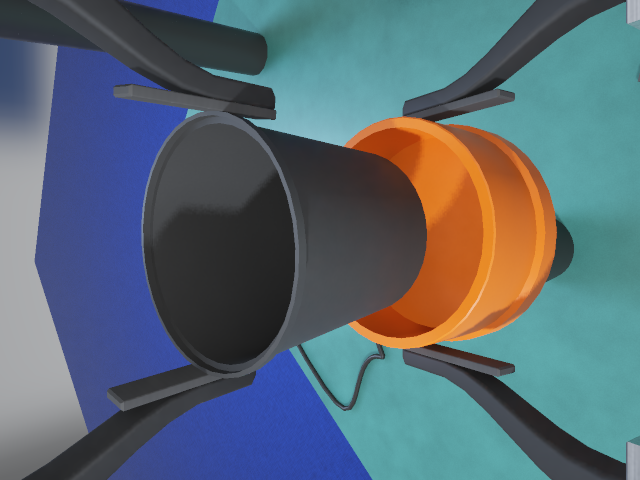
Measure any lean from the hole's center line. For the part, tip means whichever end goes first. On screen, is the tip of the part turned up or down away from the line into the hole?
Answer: up
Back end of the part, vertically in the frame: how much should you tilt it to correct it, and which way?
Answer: 3°, up
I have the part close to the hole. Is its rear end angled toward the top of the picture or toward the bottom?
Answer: Bottom
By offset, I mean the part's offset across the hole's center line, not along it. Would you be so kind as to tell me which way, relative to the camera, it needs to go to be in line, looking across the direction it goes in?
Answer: Toward the camera
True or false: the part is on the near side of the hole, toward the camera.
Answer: False
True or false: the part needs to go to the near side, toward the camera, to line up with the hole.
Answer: True
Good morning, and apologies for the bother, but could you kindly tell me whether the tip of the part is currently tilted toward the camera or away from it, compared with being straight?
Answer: Away
